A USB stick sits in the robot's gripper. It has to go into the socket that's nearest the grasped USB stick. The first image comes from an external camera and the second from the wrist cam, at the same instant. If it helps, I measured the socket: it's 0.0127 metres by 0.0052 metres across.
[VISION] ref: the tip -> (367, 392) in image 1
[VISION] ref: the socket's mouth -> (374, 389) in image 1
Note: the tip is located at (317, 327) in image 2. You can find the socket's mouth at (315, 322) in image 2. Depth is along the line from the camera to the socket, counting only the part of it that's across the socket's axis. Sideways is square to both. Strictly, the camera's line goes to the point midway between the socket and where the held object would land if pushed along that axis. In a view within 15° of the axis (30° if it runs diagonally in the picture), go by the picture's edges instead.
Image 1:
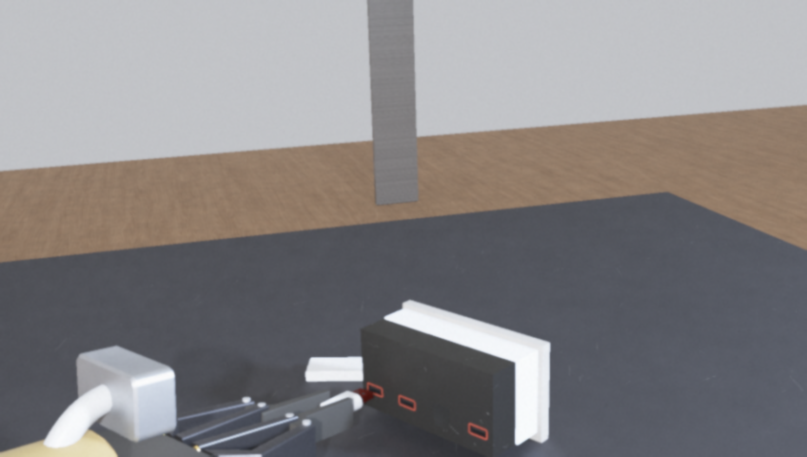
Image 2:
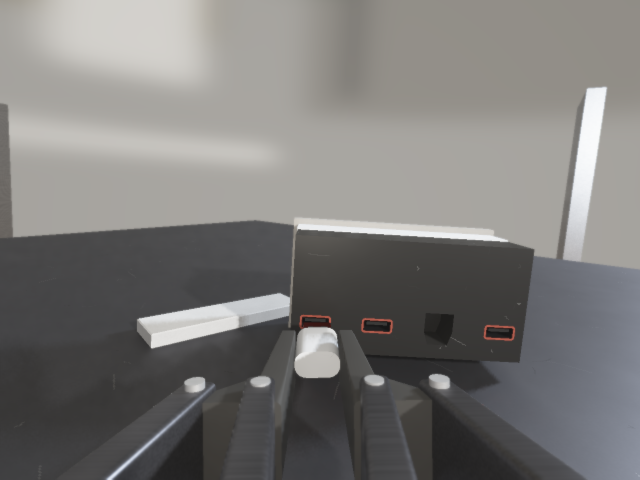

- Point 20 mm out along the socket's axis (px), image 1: (353, 400)
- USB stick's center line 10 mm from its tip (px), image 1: (356, 398)
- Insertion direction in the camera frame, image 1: [0.68, -0.23, 0.70]
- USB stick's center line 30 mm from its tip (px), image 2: (317, 359)
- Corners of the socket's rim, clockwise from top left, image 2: (301, 316), (329, 317), (328, 328), (301, 327)
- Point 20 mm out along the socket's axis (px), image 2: (315, 340)
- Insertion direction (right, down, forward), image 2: [-0.01, -0.12, 0.99]
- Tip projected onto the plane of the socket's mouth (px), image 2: (316, 320)
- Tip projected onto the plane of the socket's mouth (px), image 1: (375, 388)
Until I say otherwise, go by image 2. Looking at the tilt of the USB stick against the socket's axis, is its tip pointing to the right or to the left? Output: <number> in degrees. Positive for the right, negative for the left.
0
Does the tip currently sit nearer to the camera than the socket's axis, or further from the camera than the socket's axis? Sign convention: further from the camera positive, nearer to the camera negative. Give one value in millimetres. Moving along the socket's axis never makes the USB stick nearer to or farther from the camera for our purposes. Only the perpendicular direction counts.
-1
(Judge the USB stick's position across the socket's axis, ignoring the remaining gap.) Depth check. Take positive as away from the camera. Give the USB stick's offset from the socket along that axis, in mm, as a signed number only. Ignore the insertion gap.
-1
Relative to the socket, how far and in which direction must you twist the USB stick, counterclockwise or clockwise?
Twist it 4° clockwise.
